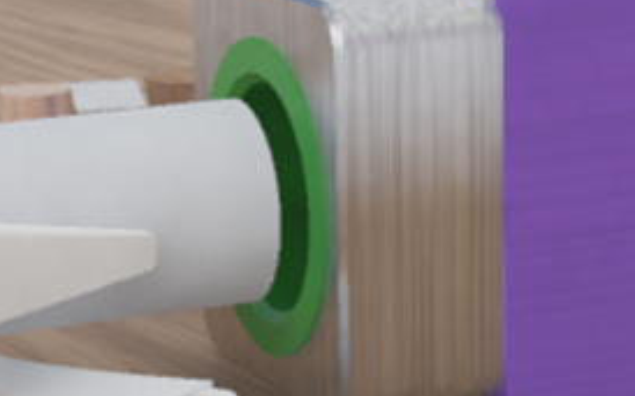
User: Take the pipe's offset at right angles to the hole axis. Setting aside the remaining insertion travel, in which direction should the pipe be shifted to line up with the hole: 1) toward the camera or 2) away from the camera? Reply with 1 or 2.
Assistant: 2
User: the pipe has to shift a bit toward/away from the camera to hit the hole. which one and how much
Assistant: away, 2.5 mm
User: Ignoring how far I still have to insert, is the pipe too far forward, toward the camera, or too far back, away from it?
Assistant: It's too far forward.
